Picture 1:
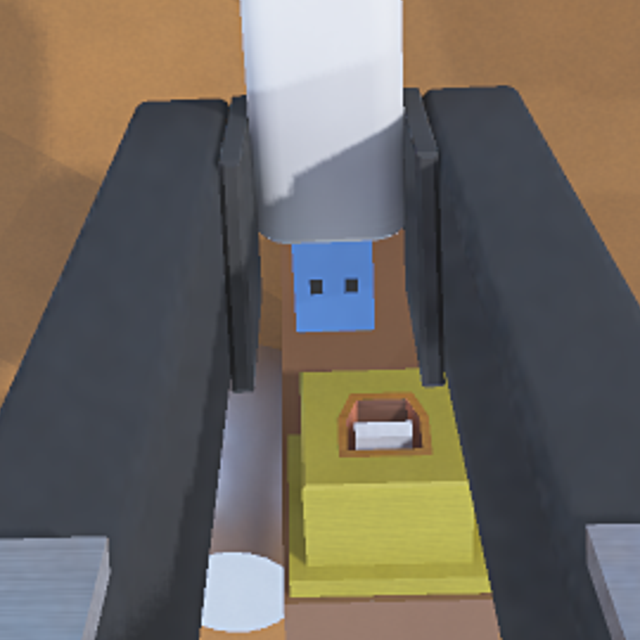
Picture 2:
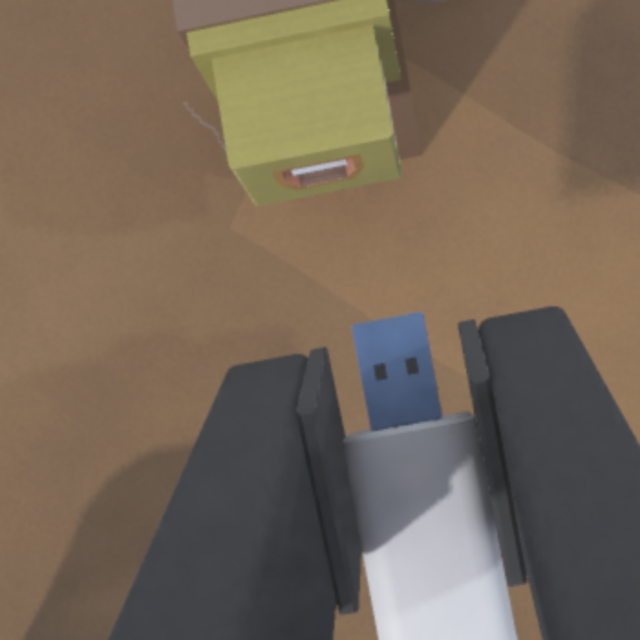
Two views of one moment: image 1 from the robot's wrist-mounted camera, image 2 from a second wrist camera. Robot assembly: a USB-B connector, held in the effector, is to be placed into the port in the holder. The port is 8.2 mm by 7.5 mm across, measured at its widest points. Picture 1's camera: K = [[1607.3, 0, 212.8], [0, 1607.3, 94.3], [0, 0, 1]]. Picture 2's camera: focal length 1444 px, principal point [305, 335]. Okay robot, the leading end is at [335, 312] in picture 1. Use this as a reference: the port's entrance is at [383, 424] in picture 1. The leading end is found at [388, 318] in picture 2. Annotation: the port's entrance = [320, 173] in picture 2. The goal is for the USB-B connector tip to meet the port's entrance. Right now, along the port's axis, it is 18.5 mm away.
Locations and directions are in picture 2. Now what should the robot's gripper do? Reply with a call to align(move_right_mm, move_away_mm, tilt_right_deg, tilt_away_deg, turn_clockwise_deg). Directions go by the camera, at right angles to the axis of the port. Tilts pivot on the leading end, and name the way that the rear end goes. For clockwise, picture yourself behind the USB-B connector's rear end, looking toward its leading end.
align(-4.7, 1.7, -1, -8, 0)
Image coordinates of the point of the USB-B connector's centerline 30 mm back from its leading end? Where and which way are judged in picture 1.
[322, 53]
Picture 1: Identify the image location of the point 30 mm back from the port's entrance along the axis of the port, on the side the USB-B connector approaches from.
[378, 217]
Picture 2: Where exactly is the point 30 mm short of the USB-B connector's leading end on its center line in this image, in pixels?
[437, 582]
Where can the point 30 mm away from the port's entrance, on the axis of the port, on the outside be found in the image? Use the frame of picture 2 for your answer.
[364, 427]
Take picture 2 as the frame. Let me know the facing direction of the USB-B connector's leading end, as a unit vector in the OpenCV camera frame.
[-0.18, -0.98, 0.03]
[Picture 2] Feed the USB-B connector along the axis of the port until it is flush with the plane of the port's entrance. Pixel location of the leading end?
[360, 162]
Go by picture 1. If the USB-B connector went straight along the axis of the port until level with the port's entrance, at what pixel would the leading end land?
[340, 435]
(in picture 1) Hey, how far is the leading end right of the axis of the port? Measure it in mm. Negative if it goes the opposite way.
-4.8
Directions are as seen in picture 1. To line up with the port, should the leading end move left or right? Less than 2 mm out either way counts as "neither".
Right
